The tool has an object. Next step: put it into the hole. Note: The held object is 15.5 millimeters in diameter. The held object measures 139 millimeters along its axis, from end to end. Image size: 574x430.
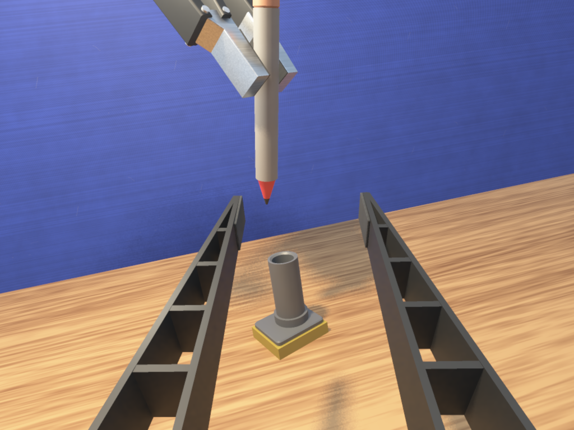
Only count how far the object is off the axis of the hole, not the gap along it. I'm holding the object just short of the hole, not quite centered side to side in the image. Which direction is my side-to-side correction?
Rightward.
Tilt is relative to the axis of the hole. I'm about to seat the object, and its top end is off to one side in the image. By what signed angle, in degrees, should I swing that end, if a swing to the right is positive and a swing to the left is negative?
-8°
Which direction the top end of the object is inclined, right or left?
It is inclined to the right.
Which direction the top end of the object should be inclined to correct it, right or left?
It should be inclined to the left.
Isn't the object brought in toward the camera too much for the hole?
No
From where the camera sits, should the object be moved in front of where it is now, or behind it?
in front
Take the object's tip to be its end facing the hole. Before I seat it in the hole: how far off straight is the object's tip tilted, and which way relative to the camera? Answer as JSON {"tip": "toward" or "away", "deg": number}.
{"tip": "away", "deg": 9}
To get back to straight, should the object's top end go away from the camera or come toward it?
Away
